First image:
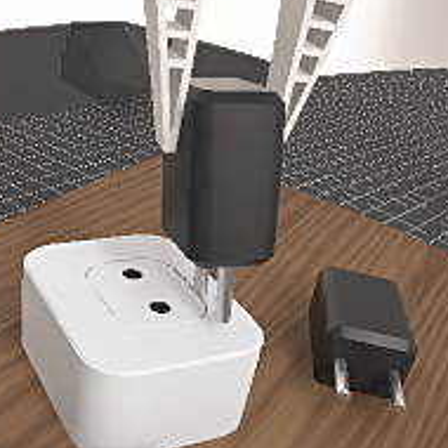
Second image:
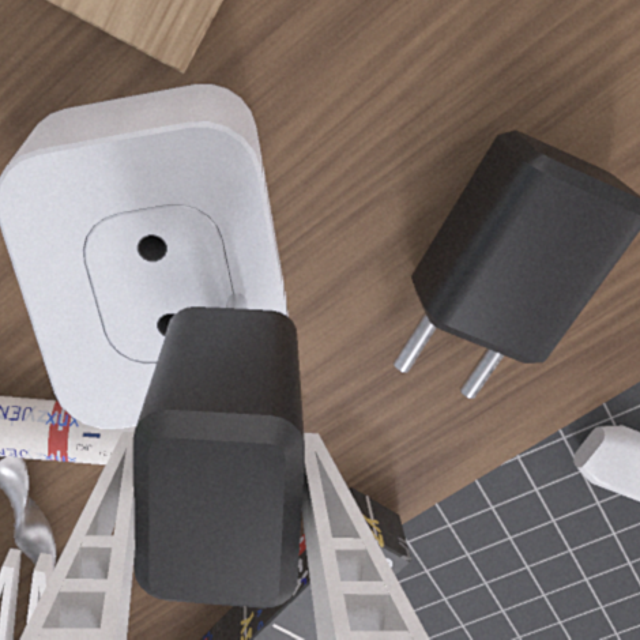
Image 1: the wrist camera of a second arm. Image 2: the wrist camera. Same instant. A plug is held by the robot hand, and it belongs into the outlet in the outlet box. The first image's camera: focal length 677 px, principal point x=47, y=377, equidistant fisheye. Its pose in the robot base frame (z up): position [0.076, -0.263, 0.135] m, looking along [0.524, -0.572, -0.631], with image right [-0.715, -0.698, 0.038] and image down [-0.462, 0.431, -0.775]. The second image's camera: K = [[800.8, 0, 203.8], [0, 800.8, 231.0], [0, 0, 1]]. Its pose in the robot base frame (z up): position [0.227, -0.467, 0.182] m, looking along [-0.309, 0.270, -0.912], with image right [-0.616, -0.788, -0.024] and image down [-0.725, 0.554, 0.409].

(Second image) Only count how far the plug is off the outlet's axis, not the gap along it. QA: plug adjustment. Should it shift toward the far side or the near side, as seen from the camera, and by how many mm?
Near side, 11 mm
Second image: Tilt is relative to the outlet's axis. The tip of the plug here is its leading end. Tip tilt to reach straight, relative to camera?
7.9° toward the camera.
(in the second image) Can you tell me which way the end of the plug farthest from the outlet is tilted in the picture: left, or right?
Left
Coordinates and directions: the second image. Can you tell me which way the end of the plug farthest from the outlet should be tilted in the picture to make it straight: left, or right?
Right
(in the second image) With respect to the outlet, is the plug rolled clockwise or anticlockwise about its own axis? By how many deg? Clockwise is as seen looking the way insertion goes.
clockwise, 11.7°
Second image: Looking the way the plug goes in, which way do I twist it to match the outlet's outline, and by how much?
Counterclockwise, 11.7°
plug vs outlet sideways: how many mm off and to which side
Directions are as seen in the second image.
17 mm, right
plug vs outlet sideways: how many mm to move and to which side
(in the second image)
17 mm, left
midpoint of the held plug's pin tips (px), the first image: x=210, y=306
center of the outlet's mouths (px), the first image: x=145, y=290
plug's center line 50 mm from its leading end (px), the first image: x=220, y=133
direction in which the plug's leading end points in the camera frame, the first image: [0.04, 0.85, 0.52]
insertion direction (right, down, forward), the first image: [-0.04, 0.77, 0.63]
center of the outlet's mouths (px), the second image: x=161, y=287
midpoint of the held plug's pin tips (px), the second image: x=235, y=342
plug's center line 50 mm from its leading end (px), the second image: x=221, y=471
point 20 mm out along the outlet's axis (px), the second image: x=154, y=337
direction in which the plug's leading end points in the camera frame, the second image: [0.08, -0.28, 0.96]
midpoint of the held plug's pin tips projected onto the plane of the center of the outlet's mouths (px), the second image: x=235, y=338
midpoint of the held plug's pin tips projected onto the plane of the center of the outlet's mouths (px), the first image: x=209, y=311
